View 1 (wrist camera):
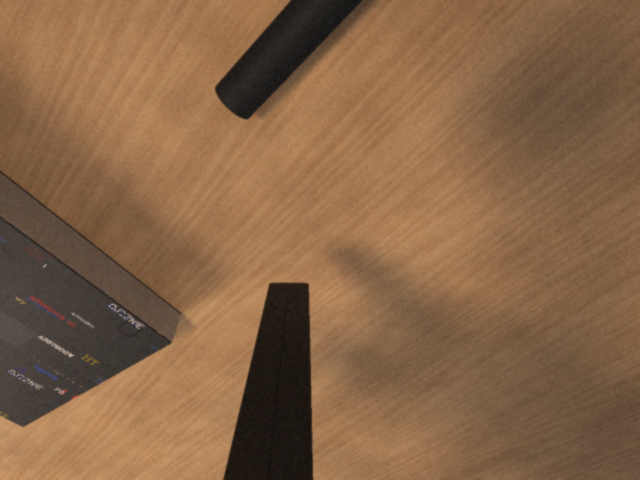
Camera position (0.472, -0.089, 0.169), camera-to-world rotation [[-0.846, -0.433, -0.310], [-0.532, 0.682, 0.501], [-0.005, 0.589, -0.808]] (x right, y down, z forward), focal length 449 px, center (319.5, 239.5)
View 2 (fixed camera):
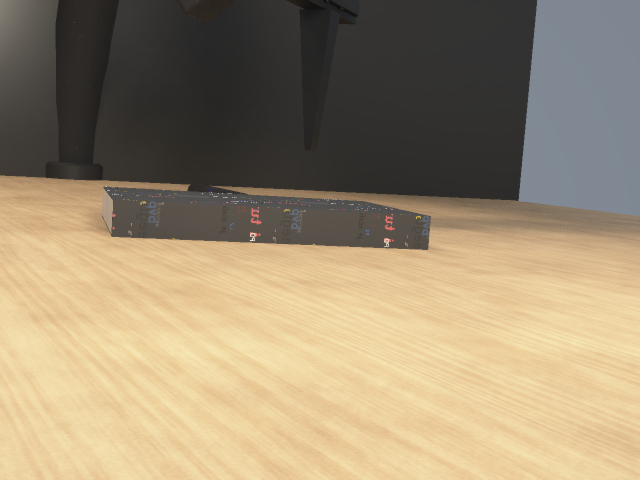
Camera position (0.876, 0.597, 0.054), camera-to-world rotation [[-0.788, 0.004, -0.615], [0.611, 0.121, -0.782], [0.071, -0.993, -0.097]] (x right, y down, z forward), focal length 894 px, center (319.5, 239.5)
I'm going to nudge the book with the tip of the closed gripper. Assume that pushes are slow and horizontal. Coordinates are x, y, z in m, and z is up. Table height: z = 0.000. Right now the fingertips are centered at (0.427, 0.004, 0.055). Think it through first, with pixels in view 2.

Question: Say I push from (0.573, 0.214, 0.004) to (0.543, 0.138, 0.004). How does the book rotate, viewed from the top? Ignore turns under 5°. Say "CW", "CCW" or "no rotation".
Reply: Center of mass: (256, 216)
Path: (322, 244) to (286, 229)
Looking along the push, its line passes 0.017 m right of the center of mass.
Pushing on the right turns it counterclockwise.
Answer: CCW
